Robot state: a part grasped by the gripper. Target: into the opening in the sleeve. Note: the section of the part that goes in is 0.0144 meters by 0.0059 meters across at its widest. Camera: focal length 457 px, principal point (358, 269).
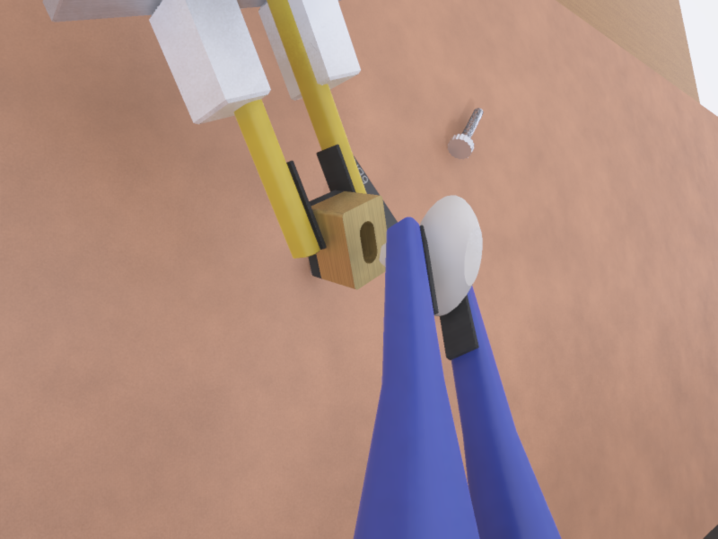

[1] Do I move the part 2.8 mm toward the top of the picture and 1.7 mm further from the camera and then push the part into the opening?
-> Not yet. Tilt the part's rear end 8° toward the bottom of the picture and 11° further from the camera, pivoting on its tip. Turn it 34° anticlockwise, as seen from its rear end. Then make that move, and slide it straight in.

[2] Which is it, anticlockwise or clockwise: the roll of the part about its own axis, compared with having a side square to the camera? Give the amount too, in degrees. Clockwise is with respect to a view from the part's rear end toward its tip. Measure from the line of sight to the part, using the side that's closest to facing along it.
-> Clockwise, 11°

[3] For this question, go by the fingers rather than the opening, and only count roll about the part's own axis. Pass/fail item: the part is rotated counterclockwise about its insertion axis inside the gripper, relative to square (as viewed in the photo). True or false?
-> True

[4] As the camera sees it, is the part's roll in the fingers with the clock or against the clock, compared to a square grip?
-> against the clock
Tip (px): (383, 254)
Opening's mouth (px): (368, 242)
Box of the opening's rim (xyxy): [359, 221, 377, 263]
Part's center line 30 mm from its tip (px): (449, 255)
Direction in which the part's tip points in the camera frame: [-0.61, -0.04, 0.79]
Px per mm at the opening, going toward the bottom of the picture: 2.8
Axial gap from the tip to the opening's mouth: 8.9 mm
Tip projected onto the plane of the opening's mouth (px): (364, 249)
